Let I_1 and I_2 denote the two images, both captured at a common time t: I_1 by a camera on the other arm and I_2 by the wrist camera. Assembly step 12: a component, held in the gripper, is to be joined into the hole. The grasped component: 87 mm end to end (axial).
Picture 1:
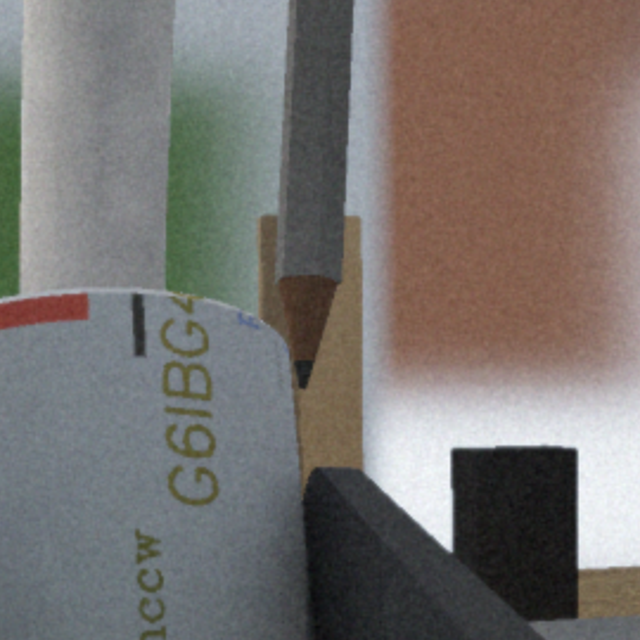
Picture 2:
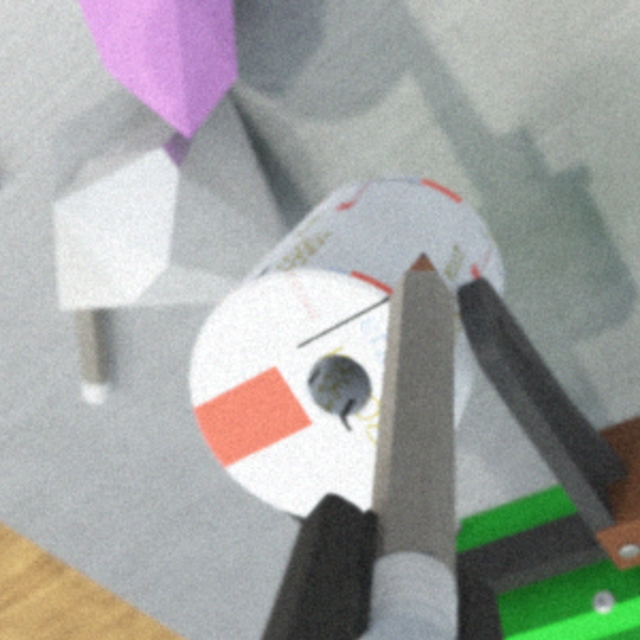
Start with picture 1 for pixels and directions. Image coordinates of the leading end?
[302, 388]
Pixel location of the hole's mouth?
[130, 367]
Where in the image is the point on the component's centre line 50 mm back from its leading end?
[319, 28]
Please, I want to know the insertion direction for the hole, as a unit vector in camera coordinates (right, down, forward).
[0.03, 0.95, -0.32]
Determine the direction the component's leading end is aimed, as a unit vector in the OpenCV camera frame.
[-0.07, 0.99, -0.15]
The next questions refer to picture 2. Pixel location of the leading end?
[423, 255]
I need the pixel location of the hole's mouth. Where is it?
[339, 387]
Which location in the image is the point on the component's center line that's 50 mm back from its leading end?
[415, 430]
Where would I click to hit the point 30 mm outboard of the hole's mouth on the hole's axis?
[288, 469]
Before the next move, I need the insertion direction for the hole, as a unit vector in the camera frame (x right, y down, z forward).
[0.19, -0.49, 0.85]
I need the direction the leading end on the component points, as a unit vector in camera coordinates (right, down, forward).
[0.03, -0.59, 0.80]
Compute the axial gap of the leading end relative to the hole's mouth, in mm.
2 mm
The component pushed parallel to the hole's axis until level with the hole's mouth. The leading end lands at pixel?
[425, 251]
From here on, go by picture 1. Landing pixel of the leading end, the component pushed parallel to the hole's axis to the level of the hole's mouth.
[304, 402]
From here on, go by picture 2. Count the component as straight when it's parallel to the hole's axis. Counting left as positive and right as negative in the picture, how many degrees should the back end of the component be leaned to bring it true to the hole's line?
10°
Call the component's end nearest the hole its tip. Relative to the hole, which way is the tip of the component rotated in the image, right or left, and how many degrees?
Left, 10 degrees
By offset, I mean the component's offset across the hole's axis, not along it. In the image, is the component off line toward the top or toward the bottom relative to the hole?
Toward the top
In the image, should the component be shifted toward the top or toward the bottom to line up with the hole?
Toward the bottom
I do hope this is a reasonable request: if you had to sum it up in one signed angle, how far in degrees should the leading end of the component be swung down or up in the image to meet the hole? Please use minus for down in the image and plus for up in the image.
-6°
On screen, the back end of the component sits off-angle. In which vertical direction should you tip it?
Up
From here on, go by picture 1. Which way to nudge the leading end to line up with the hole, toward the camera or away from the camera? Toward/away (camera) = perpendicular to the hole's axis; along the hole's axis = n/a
Toward
